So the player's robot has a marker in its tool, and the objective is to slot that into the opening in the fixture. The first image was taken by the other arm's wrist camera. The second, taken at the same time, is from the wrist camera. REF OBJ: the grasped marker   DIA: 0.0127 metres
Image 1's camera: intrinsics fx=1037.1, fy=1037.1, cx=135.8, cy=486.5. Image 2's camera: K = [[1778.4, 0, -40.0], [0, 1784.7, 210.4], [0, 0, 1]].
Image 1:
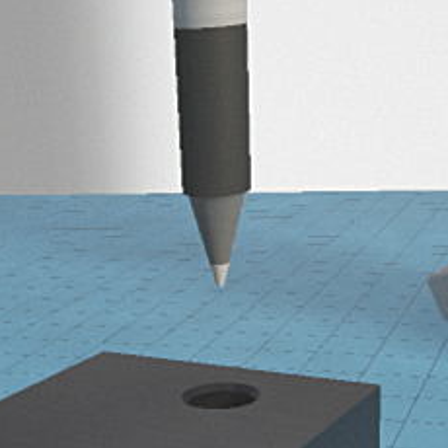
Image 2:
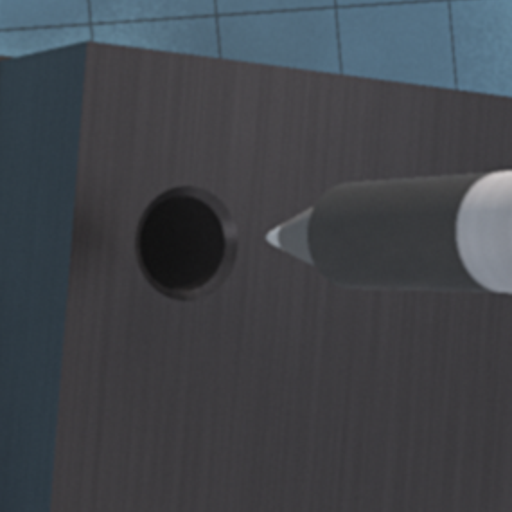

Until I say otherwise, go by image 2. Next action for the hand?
Swing the marker's back end 3 degrees towards the camera, pivoting on its leading end. Shift the marker 1 mm down in the image and 1 mm towards the camera. Then guide it straight in.

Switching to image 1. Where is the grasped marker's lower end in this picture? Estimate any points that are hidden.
(220, 285)

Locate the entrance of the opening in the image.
(220, 395)

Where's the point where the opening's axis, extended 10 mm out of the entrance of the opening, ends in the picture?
(218, 347)

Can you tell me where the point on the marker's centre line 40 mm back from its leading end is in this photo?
(211, 60)

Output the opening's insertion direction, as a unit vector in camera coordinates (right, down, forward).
[0.07, 0.91, 0.40]

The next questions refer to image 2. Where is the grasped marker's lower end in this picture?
(271, 237)

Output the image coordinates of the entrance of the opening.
(187, 243)

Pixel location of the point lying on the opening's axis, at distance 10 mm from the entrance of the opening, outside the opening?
(220, 244)

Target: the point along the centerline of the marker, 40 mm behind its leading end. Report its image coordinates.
(471, 233)

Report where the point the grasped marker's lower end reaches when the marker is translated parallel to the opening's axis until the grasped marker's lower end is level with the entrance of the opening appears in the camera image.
(190, 235)

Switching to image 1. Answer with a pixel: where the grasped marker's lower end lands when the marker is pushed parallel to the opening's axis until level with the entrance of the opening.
(224, 397)
